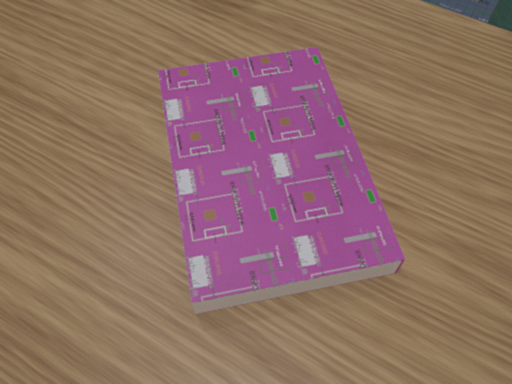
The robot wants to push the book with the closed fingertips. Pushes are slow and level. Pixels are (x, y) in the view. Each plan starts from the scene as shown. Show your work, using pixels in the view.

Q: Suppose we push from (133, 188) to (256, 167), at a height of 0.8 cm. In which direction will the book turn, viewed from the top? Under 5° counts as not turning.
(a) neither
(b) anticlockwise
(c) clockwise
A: Center of mass: (265, 161)
Looking along the push, its line passes 0.2 cm right of the center of mass.
That leaves almost no lever to turn it.
Answer: a

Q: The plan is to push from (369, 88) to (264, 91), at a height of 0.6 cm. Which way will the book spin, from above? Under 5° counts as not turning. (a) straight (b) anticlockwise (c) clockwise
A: Center of mass: (265, 161)
Looking along the push, its line passes 7.0 cm right of the center of mass.
Pushing on the right turns it counterclockwise.
Answer: b
